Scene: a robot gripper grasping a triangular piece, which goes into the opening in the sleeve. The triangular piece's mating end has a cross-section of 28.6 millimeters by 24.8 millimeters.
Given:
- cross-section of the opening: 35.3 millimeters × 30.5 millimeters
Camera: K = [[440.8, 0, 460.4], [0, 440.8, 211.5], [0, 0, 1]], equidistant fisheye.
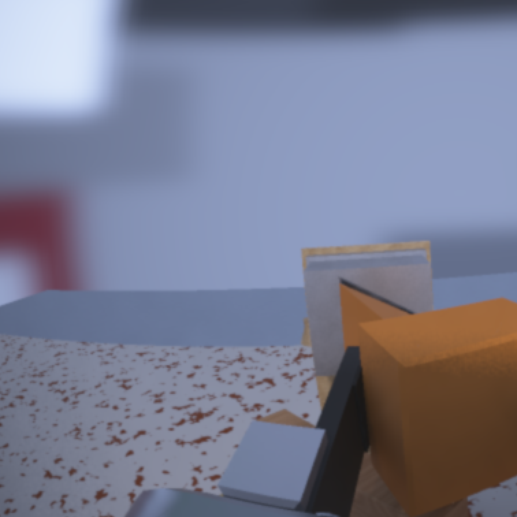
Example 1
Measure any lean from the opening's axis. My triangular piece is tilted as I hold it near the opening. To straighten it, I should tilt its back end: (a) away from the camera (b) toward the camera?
b
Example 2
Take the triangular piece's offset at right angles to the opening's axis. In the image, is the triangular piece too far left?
Yes
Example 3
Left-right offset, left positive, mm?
2.4 mm
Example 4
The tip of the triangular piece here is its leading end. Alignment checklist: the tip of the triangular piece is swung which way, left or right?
left
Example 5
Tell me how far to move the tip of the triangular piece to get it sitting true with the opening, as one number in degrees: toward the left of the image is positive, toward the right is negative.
-18.7°
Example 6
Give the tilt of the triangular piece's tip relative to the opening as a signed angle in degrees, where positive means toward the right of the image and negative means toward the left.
-18.7°
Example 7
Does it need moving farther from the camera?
Yes.
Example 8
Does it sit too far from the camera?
No.
